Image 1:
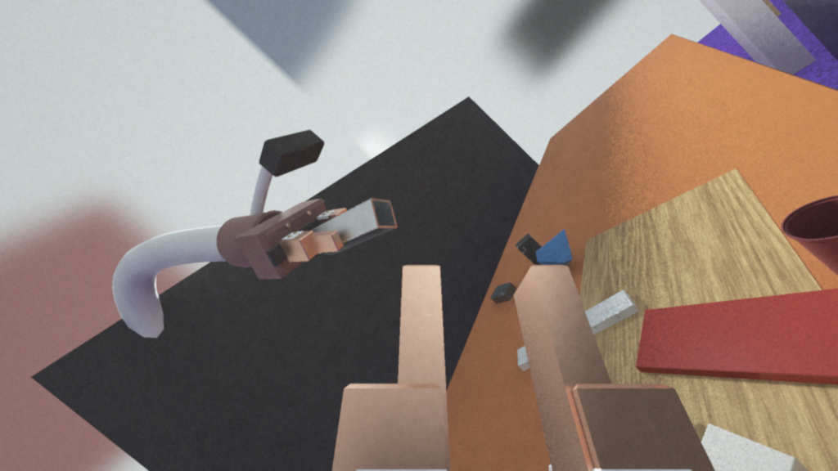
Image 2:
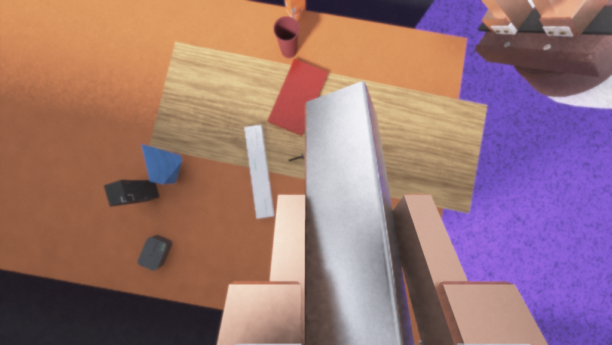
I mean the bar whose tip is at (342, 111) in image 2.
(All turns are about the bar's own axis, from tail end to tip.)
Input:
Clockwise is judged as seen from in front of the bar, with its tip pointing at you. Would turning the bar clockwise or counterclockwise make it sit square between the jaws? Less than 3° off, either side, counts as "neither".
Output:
Counterclockwise

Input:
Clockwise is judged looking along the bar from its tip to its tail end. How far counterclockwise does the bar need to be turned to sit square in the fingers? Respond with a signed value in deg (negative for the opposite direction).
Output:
28.2

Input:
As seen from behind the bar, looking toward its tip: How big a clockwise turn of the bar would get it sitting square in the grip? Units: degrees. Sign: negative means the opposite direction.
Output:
28.2

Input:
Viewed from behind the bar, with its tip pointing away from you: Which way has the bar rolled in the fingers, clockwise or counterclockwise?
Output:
Counterclockwise
